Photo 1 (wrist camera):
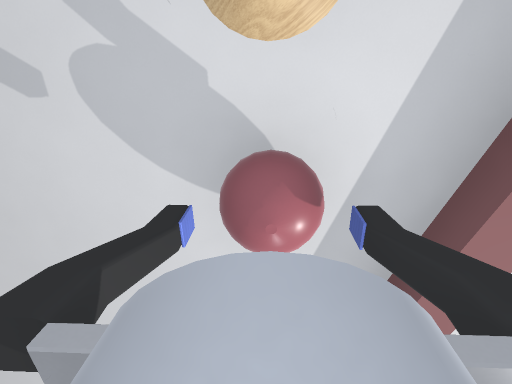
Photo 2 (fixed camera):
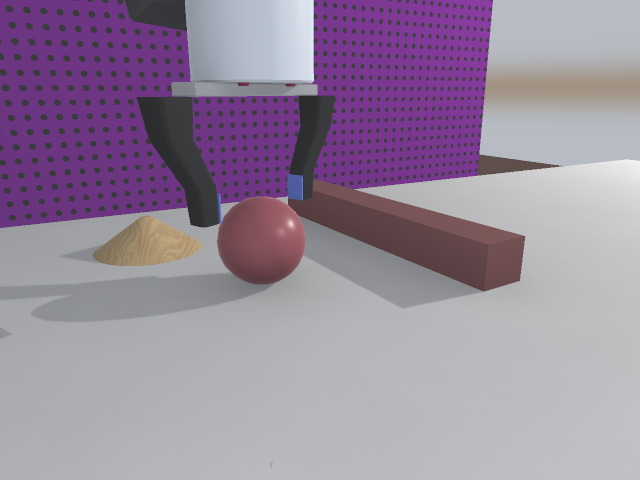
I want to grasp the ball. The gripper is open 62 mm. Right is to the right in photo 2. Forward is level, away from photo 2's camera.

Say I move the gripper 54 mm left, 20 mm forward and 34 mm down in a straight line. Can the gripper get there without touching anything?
Yes
